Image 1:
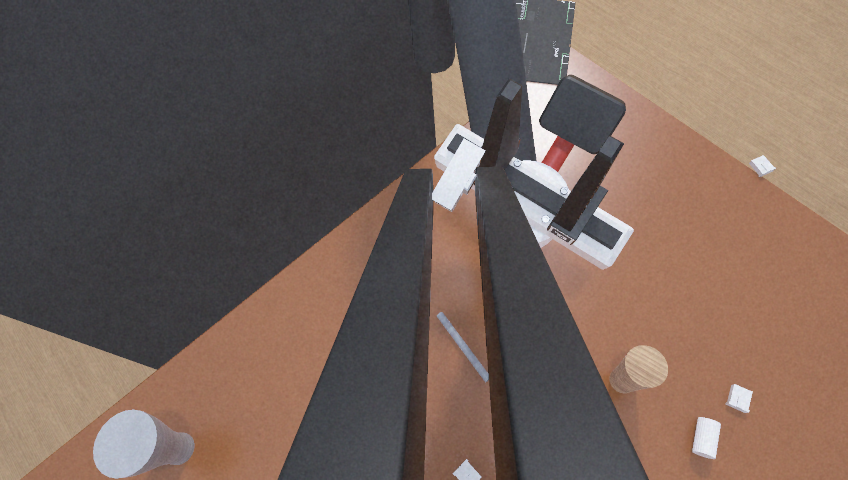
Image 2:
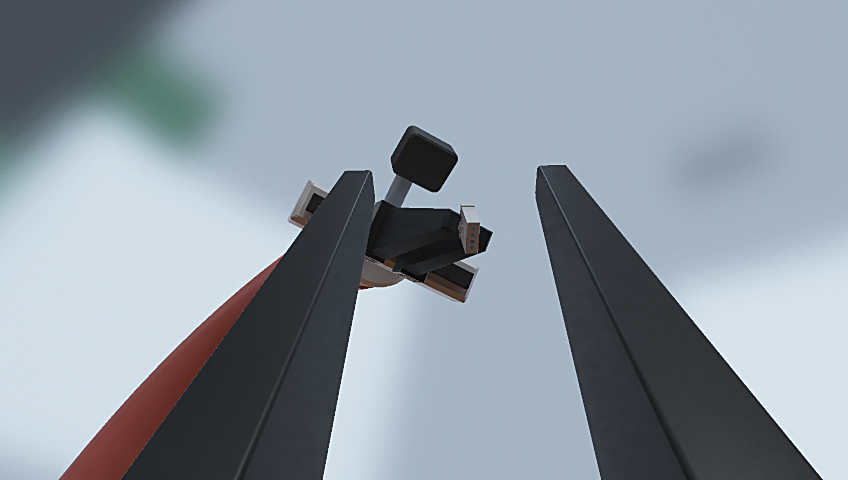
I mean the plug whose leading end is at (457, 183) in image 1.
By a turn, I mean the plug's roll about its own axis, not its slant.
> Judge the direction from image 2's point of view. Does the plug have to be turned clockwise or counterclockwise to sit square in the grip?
Clockwise

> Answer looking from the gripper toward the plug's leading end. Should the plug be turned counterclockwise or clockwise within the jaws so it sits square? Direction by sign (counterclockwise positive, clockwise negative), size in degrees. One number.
31

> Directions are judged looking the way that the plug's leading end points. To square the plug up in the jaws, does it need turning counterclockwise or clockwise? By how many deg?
31° counterclockwise

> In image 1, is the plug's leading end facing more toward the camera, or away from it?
Away

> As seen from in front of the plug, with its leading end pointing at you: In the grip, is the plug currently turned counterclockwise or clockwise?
Counterclockwise
